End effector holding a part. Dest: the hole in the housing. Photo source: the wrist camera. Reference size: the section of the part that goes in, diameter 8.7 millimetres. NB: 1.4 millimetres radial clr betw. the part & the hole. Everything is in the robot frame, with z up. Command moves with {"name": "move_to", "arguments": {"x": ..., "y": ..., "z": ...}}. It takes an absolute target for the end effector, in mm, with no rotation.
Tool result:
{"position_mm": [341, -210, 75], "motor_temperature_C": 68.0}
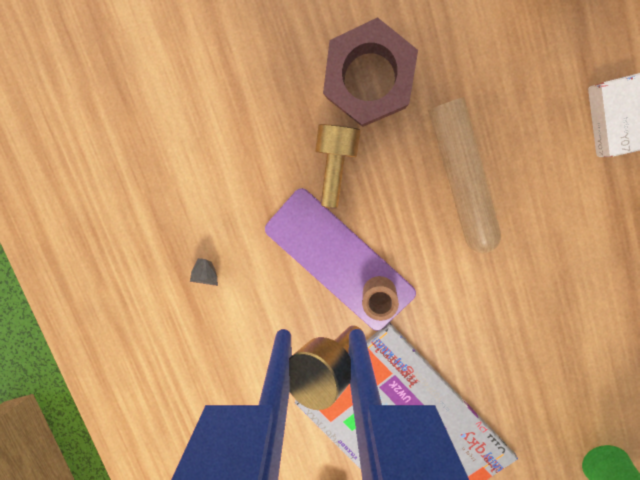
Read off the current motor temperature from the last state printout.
68.0 C
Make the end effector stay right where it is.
{"name": "move_to", "arguments": {"x": 341, "y": -210, "z": 75}}
